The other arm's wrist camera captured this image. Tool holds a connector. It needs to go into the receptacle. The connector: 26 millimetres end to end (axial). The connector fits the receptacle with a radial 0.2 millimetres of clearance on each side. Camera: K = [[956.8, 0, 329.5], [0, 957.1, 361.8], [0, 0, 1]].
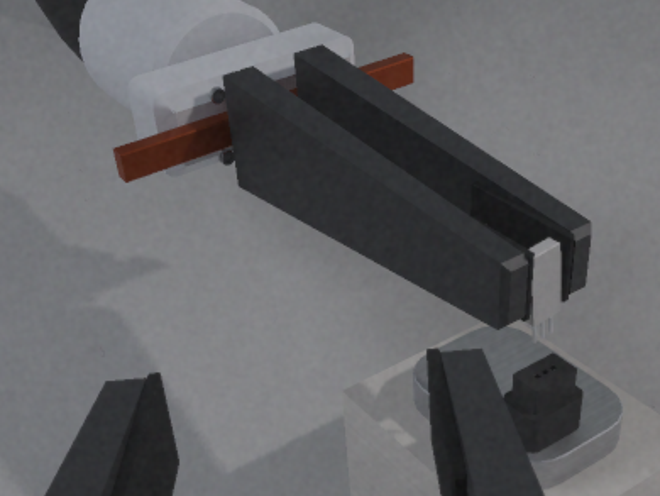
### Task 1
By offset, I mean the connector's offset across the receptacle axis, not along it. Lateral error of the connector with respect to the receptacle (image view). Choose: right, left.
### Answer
Left
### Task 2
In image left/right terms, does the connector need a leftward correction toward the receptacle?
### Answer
No
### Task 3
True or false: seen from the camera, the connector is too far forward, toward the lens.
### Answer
False
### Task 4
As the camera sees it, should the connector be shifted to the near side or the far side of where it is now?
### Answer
the near side
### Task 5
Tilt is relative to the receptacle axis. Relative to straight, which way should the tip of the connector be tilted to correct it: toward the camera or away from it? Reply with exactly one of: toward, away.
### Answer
toward
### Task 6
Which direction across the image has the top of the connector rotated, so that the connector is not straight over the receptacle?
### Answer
Left
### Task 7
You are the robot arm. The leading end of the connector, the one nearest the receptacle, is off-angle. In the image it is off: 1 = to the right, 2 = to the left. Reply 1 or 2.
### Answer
1
